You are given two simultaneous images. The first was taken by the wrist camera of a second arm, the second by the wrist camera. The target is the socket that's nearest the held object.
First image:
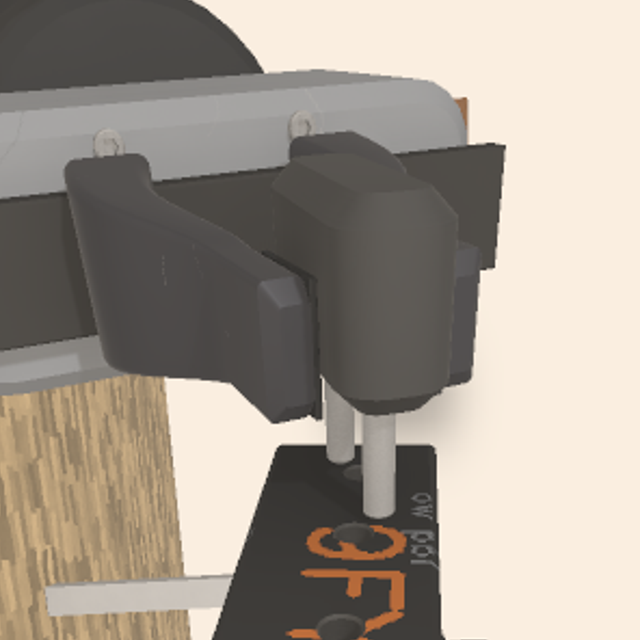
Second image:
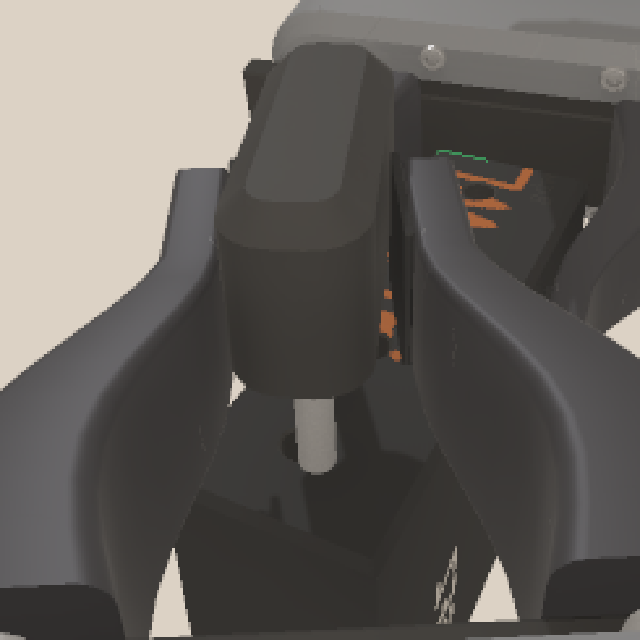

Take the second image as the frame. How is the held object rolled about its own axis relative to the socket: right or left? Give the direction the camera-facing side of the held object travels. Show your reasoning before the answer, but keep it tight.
Across its tip, its midline runs from (310, 400) to (344, 402)
Matched to the socket, that would run from (312, 395) to (342, 406)
So it's rolled about 21° right
Answer: right
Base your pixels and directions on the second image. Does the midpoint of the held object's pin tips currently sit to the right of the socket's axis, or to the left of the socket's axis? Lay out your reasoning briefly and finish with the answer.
Tip at (327, 401), socket at (338, 391)
Gap along the axis ≈ 1.1 mm
Pushed straight in, it lands at (327, 407)
Its miss has a component of 11.7 px left
Scale that way ≈ 8.08 px/mm
Offset = 11.7 / 8.08 = 1.4 mm
Answer: left
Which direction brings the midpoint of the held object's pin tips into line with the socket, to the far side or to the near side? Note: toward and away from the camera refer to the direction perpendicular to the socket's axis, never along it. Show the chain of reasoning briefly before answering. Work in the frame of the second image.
The second image: tip at (327, 401), socket at (338, 391)
The first image: tip at (358, 484), socket at (357, 500)
Let g be the gap along the axis, d the offset away from the second image's camera, and s the offset to the right in the second image
s ≈ -1.5 mm
In the second image it looks -1.1 mm out along the axis: 0.71 g + 0.7 d + 0.01 s = -1.1
In the first image it looks 2.4 mm out along the axis: 0.89 g - 0.41 d - 0.19 s = 2.4
Solving: g = 1.1 mm, d = -2.7 mm
Answer: far side
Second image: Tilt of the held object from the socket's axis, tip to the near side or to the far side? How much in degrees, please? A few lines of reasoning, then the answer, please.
Tip at (327, 401)
30 mm back along its center line: (317, 193)
If it were straight, that would be at (317, 193)
The difference has a component of 0.0 px to the far side
At about 5.2 px/mm, that's 0.0 / 5.2 = 0.0 mm
Its tail end leans asin(0.0 / 30) = 0° that way
Answer: 0°
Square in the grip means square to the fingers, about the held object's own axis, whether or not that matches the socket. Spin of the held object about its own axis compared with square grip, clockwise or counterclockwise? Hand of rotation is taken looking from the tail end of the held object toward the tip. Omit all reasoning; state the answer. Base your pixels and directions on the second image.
clockwise
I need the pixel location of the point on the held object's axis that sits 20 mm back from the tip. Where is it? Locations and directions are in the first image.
(356, 345)
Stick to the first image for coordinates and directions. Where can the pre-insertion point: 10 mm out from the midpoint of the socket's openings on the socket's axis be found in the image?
(356, 435)
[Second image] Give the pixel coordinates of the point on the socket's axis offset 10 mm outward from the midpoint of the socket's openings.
(336, 330)
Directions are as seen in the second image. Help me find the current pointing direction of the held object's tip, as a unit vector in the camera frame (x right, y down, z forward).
[0.03, 0.83, 0.56]
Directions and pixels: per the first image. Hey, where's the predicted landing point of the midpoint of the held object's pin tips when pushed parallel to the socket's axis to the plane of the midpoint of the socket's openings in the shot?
(358, 491)
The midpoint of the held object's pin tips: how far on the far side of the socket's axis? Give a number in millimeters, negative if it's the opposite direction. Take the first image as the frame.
3.1
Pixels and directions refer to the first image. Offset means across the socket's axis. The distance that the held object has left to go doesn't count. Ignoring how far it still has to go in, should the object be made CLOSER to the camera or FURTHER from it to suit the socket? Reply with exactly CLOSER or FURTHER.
CLOSER
